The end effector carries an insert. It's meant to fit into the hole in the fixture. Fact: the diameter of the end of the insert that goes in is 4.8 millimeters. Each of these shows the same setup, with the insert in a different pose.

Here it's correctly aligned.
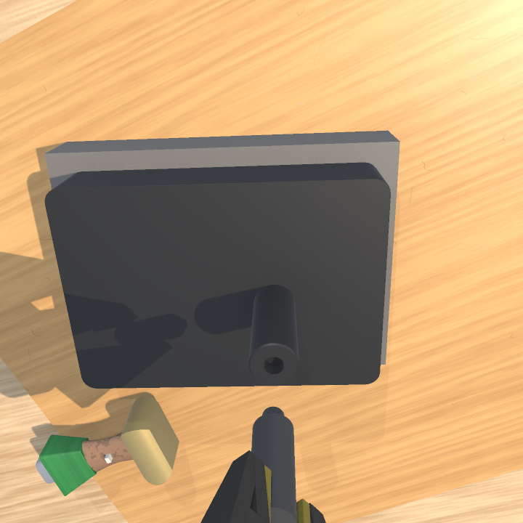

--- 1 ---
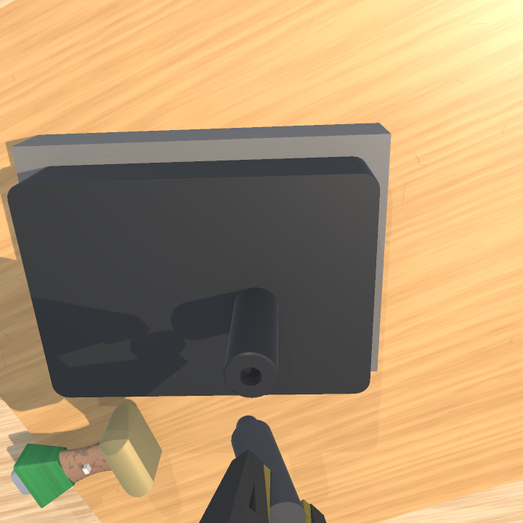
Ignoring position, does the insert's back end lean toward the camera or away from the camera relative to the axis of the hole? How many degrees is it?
7° toward
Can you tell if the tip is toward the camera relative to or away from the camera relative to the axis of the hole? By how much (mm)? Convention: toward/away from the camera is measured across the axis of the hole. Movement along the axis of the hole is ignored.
5.7 mm away
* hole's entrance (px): (250, 376)

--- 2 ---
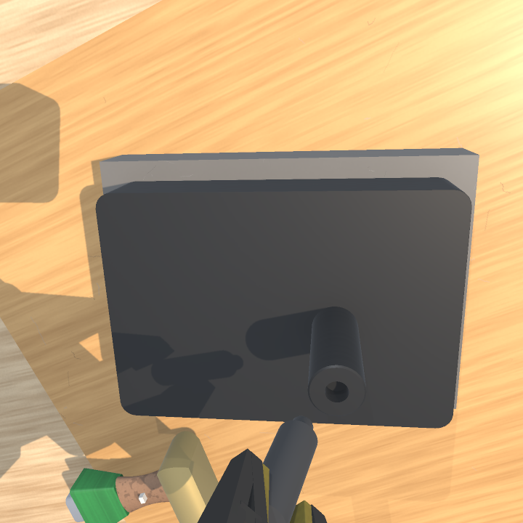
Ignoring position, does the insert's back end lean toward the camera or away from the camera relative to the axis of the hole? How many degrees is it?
1° away
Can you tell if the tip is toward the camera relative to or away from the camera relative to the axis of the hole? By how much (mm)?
7.0 mm away
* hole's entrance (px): (336, 392)

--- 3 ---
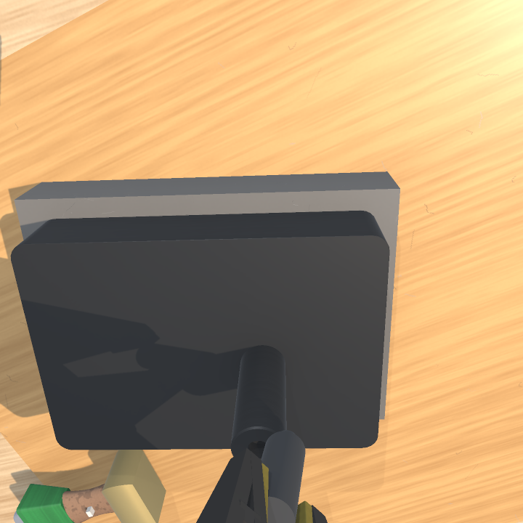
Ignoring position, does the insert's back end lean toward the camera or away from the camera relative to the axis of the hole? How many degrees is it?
15° toward
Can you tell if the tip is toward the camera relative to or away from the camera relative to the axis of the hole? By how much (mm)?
3.8 mm toward
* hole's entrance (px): (258, 449)

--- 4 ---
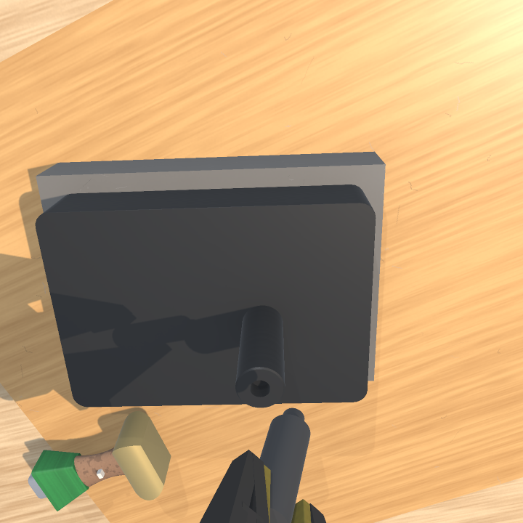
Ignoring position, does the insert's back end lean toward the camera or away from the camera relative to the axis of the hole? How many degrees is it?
0°
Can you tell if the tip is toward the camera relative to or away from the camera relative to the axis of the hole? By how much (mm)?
6.4 mm toward
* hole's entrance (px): (260, 388)

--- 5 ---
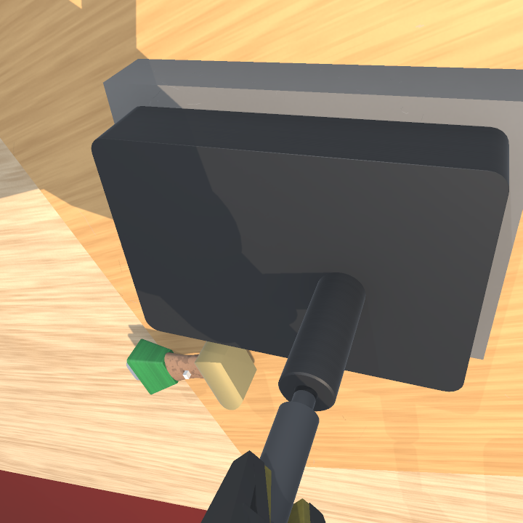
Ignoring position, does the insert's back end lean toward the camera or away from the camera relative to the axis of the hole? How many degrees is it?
0°
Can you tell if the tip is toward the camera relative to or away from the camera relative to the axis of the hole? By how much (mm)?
0.1 mm toward
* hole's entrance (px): (305, 393)

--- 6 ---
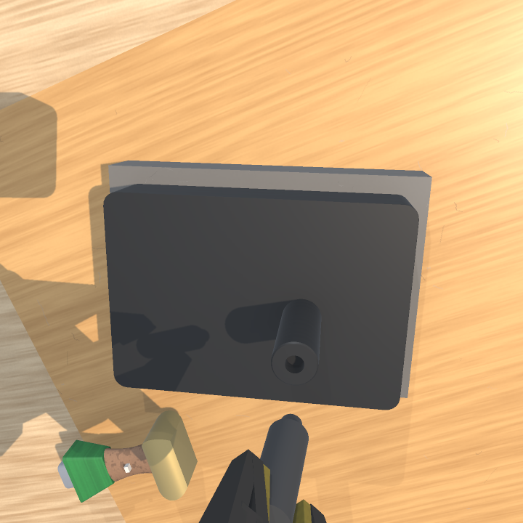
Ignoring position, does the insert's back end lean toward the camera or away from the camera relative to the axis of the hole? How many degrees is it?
4° away
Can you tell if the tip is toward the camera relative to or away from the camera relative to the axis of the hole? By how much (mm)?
1.2 mm away
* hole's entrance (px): (294, 364)

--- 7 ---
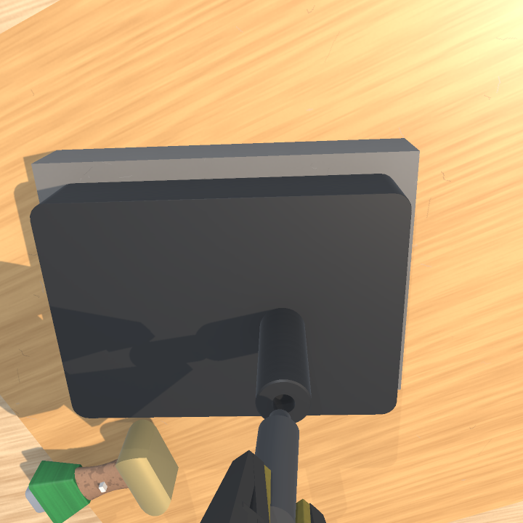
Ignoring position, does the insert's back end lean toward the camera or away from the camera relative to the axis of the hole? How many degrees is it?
2° toward
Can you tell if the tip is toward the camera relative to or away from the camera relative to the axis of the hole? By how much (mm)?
1.0 mm away
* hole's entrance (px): (283, 403)
